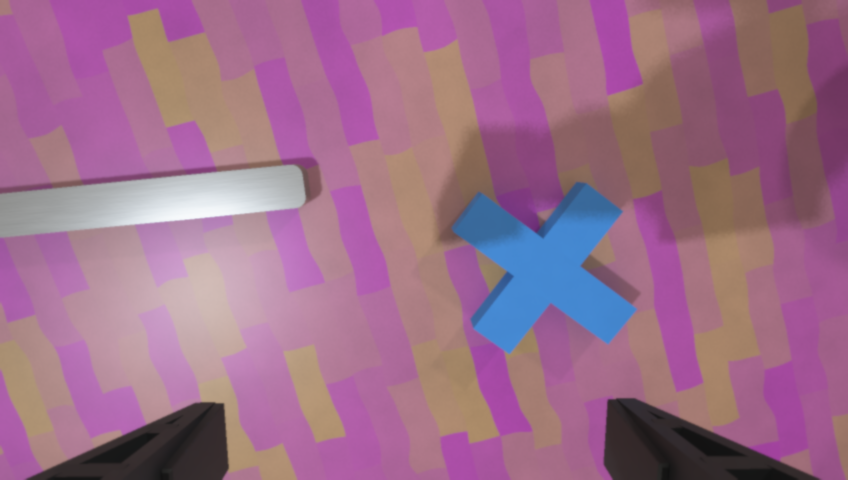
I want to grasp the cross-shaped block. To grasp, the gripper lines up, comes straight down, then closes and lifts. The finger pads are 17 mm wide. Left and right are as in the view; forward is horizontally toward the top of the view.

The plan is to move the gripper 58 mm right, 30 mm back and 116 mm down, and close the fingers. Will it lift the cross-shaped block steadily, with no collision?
No.

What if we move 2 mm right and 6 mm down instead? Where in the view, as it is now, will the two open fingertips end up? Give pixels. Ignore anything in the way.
(246, 420) and (604, 417)

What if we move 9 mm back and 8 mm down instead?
(242, 451) and (590, 447)

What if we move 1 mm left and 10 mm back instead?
(225, 472) and (597, 468)

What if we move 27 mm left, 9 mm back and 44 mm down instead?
(195, 386) and (469, 383)
